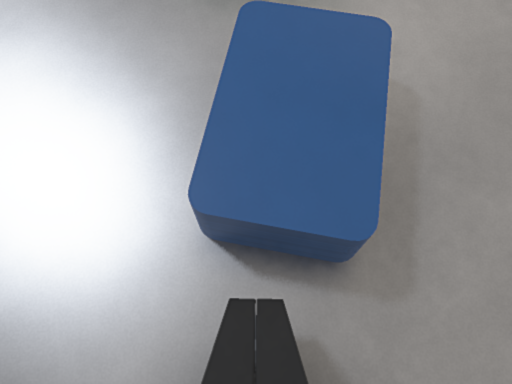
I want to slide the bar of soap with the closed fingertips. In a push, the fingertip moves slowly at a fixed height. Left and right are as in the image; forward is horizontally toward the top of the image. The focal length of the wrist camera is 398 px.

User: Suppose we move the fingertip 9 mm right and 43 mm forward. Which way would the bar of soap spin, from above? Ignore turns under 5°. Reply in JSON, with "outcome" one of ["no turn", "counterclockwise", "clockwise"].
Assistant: {"outcome": "no turn"}

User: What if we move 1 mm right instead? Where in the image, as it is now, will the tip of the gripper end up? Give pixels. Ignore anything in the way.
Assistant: (257, 330)

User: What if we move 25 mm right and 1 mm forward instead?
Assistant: (337, 325)
